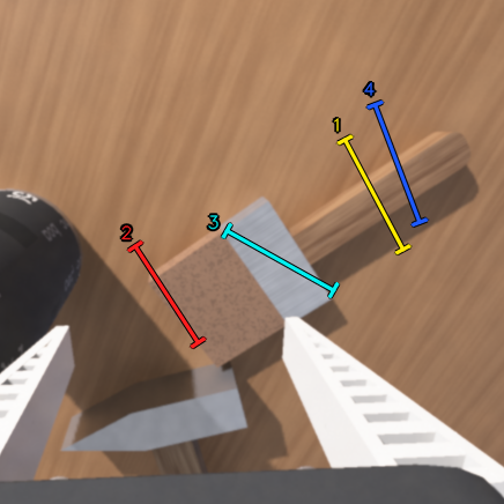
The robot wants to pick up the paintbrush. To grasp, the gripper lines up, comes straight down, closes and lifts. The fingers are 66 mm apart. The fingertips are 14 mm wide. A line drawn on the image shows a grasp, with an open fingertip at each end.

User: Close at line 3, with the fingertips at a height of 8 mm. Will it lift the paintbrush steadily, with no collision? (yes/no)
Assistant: no
